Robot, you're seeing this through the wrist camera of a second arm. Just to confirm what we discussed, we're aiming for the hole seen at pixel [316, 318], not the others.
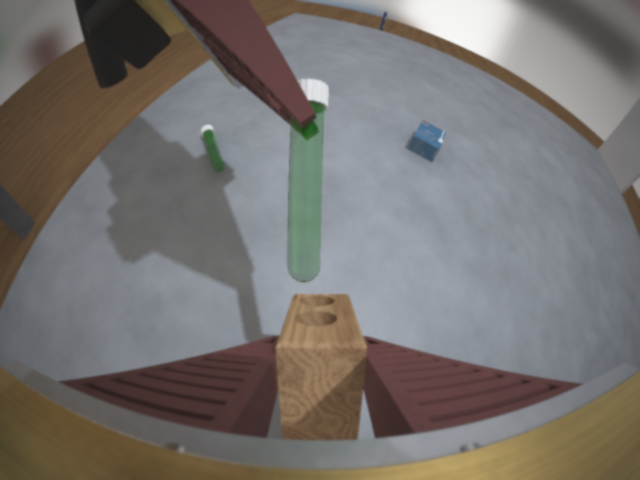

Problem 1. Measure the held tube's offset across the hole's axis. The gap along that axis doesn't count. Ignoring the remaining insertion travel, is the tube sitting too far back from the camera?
Yes.
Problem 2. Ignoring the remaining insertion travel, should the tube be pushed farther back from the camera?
No.
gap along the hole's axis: 11 mm
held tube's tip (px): [303, 281]
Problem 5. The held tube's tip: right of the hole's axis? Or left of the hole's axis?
left
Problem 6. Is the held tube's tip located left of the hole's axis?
yes
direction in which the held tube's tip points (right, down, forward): [-0.02, 0.99, 0.13]
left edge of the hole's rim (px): [295, 318]
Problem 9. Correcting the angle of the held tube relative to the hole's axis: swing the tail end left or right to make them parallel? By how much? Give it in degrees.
left, 1°
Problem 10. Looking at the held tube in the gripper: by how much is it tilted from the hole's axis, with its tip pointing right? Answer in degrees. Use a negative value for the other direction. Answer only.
-1
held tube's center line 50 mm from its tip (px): [306, 133]
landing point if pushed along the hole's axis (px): [303, 311]
